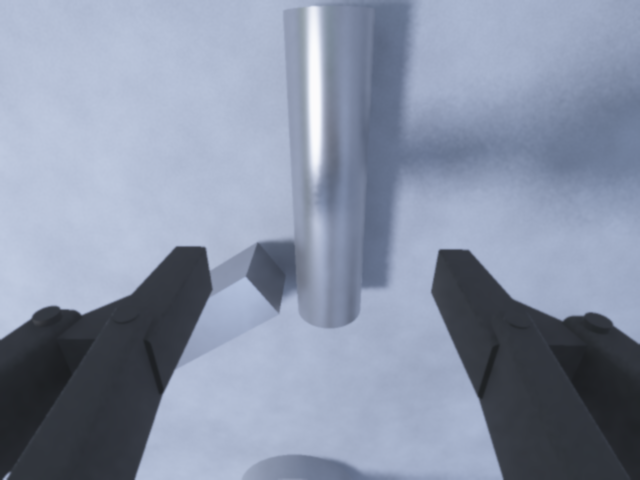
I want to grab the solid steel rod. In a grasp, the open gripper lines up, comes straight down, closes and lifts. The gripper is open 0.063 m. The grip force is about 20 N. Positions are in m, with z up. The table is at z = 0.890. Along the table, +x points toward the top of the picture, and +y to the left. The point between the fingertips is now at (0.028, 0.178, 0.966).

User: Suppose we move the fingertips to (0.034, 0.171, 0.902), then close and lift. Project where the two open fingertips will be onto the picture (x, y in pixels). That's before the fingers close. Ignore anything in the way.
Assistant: (265, 176) and (412, 178)

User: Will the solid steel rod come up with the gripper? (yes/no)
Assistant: yes
